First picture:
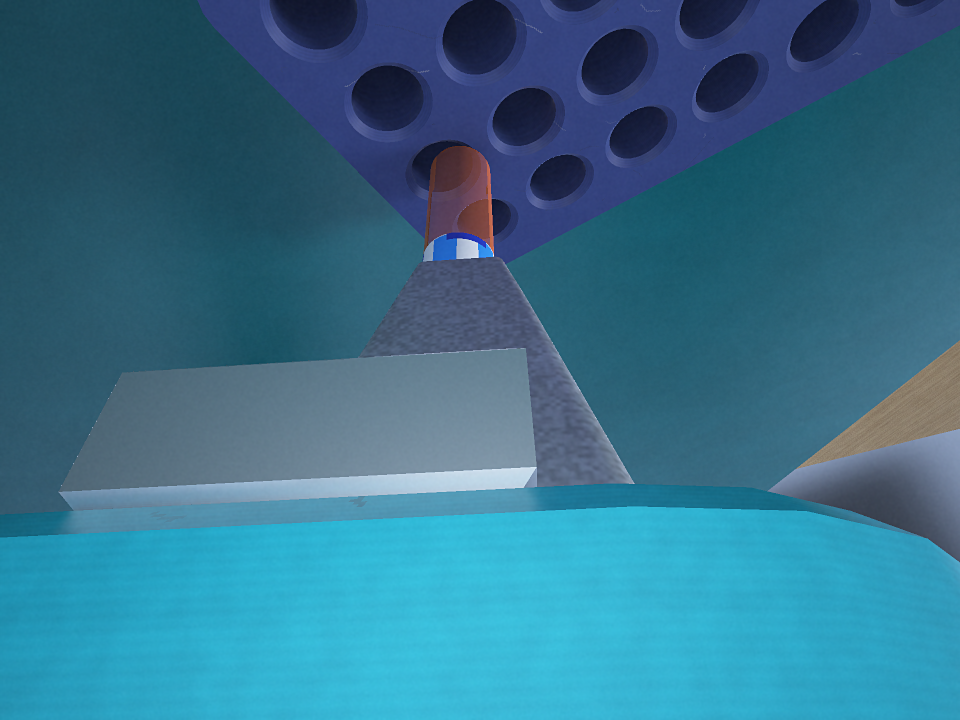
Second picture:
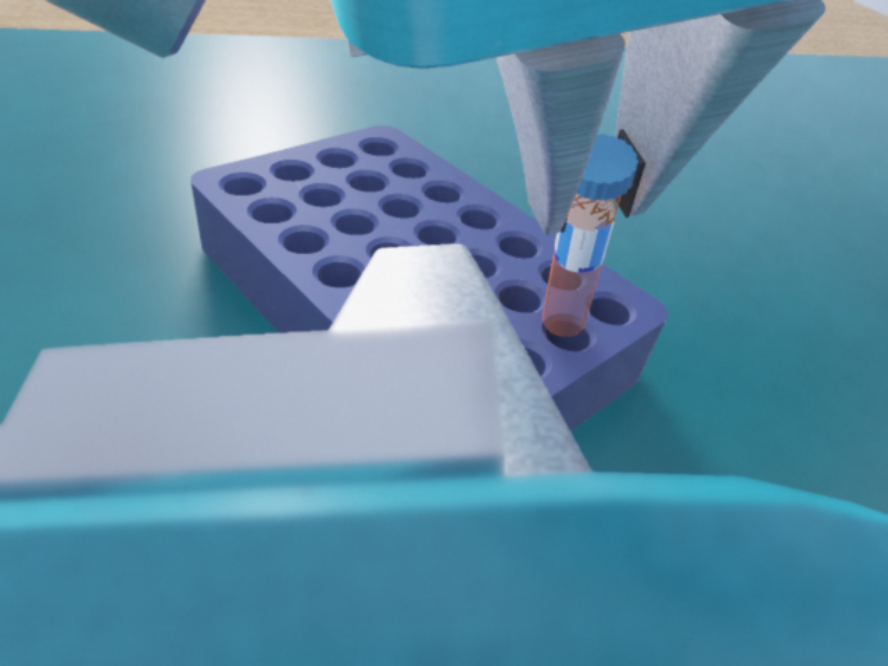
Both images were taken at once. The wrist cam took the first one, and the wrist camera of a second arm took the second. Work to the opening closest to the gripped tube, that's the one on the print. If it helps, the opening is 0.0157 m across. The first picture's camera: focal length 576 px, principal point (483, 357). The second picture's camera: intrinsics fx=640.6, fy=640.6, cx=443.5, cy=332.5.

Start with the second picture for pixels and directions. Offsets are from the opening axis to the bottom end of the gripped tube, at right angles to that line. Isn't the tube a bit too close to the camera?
No
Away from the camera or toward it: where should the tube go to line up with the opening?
Toward it
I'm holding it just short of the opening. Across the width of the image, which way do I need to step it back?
To the right.
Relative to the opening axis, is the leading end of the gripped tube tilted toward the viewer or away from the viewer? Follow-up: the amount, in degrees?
away, 16 degrees
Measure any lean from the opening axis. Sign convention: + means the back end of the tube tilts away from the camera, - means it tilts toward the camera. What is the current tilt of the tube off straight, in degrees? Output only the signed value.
-16
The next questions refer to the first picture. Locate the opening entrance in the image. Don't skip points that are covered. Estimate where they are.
(443, 172)
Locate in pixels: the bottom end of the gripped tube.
(460, 171)
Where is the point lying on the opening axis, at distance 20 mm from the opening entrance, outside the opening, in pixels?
(460, 230)
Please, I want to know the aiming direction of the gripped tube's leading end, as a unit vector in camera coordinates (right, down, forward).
[-0.02, -0.74, 0.67]
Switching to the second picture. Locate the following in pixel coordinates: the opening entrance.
(569, 332)
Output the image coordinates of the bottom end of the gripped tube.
(563, 320)
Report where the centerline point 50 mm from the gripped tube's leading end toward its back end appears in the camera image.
(586, 219)
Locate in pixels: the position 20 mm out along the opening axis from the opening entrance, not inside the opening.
(584, 286)
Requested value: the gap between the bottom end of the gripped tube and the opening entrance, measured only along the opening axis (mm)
2.0 mm
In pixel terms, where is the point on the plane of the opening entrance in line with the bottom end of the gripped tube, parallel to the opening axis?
(562, 324)
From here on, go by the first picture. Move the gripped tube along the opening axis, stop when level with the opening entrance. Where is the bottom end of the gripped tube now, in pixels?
(458, 166)
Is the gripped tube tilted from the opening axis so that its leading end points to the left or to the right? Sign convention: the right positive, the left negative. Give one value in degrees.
10
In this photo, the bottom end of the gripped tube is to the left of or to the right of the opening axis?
right
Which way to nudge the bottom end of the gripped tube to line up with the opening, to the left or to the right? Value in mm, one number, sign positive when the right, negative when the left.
-4.0
